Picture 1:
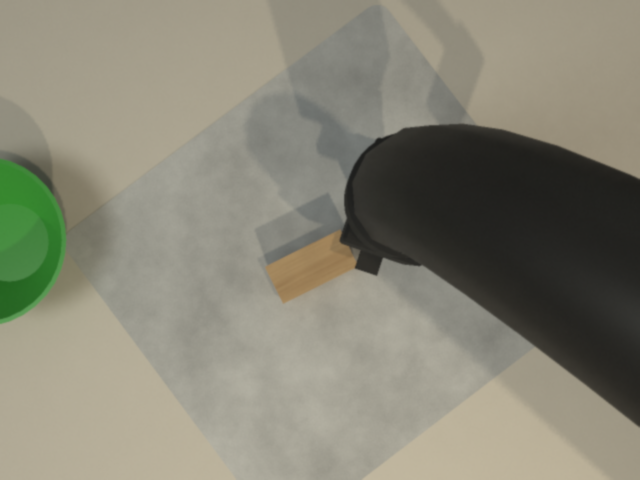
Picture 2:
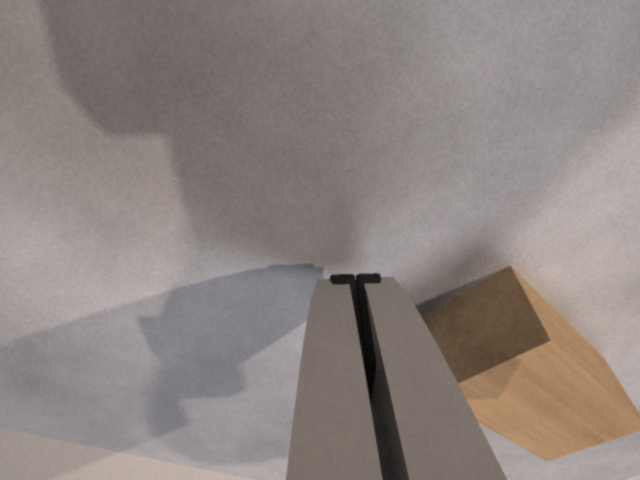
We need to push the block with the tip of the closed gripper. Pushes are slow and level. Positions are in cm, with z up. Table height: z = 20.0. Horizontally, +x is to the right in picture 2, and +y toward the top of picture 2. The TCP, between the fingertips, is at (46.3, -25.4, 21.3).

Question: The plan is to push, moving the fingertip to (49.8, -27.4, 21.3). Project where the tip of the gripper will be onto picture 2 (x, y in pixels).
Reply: (473, 344)

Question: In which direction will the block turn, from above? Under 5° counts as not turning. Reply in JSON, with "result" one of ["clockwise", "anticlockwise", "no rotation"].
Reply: {"result": "no rotation"}
